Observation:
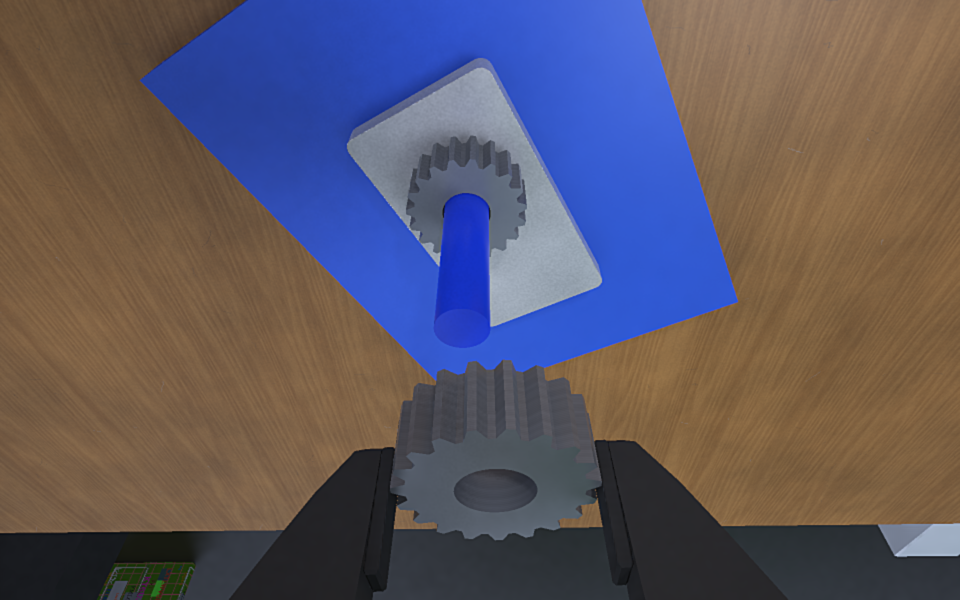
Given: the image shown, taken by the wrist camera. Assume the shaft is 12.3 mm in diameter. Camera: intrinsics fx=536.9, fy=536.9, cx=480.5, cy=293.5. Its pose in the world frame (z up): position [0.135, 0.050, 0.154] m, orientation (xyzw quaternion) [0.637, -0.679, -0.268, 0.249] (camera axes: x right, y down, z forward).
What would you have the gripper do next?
Tilt the grasped gear's rear end 2 deg away from the camera, pivoting on its leading end. Move the grasped gear 6 mm left and 3 mm away from the camera. Then guide it straight on.
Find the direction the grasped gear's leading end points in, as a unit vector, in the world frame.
[-0.04, 0.01, -1.00]
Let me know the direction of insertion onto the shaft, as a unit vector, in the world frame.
[0.00, 0.00, -1.00]
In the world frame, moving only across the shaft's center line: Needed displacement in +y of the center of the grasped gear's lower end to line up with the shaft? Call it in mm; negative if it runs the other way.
7
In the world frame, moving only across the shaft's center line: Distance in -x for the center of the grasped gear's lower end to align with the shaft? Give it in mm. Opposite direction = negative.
3
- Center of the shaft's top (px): [462, 329]
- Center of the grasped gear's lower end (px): [493, 423]
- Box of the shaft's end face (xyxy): [433, 308, 490, 347]
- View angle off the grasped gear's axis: 54 deg
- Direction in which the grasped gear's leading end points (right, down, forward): [-0.01, -0.65, 0.76]
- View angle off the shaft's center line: 47 deg
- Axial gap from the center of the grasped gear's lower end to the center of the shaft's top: 26 mm
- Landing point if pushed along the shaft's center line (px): [491, 319]
